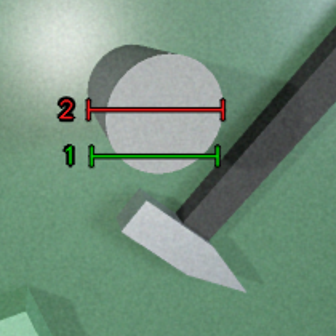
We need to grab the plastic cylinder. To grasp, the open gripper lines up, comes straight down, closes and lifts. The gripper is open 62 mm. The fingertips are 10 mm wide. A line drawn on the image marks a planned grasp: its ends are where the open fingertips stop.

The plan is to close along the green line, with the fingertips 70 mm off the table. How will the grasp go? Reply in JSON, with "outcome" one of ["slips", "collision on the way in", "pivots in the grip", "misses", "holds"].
{"outcome": "slips"}
